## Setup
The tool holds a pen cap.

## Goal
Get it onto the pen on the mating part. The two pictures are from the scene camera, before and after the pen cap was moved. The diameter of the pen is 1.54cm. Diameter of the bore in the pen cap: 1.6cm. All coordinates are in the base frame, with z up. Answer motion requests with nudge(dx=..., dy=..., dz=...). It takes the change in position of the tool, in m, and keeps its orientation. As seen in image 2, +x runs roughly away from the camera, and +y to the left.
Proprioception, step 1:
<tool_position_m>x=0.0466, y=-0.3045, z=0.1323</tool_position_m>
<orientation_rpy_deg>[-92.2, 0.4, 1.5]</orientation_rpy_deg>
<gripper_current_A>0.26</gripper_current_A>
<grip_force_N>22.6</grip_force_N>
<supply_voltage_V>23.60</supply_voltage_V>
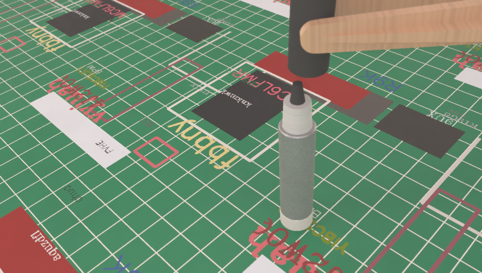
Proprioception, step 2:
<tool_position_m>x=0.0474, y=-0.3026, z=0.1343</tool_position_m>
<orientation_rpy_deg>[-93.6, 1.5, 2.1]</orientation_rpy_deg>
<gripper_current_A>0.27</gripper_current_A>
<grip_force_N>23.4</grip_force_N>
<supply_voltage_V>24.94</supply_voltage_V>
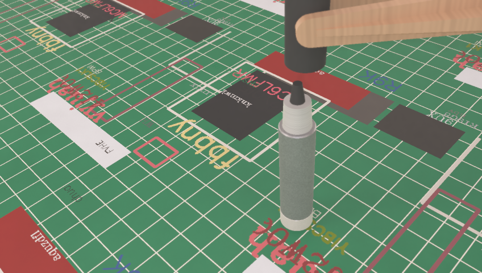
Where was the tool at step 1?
x=0.0466, y=-0.3045, z=0.1323
